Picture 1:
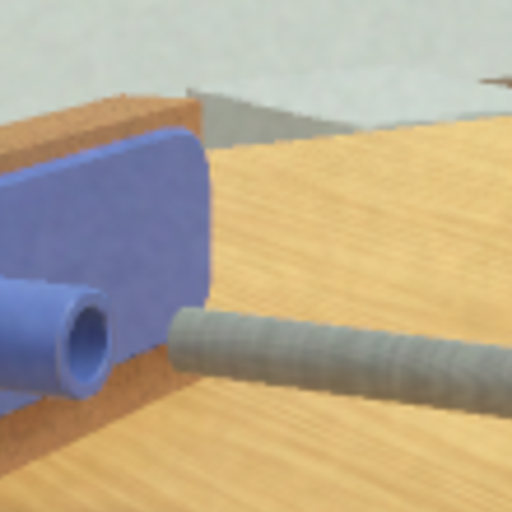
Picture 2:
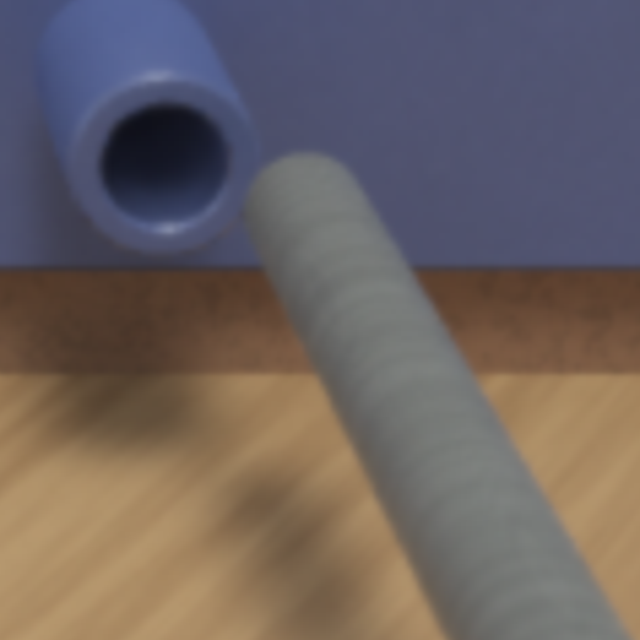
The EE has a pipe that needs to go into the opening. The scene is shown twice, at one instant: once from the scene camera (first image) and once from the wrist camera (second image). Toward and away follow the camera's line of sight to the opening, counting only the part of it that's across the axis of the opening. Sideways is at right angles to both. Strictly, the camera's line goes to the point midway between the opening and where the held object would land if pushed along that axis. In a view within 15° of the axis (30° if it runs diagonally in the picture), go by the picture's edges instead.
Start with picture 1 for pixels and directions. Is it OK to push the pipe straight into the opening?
No. Shift the pipe 0.0017 m down in the image and 0.0069 m closer to the camera. Then push it straight in.

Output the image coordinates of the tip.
(184, 339)

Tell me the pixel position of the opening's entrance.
(89, 344)

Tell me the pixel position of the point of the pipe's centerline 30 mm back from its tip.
(451, 375)

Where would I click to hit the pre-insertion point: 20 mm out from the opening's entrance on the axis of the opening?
(262, 366)

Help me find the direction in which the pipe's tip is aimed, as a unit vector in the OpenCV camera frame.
[-0.89, -0.08, 0.44]

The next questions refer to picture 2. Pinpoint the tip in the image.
(303, 210)

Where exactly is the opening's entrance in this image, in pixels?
(165, 167)

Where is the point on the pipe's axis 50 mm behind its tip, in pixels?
(510, 592)

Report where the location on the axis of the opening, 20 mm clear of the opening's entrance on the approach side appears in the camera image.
(214, 281)

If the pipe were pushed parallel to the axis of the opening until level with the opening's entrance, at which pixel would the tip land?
(283, 173)

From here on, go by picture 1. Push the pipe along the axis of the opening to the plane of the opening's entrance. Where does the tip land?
(126, 332)
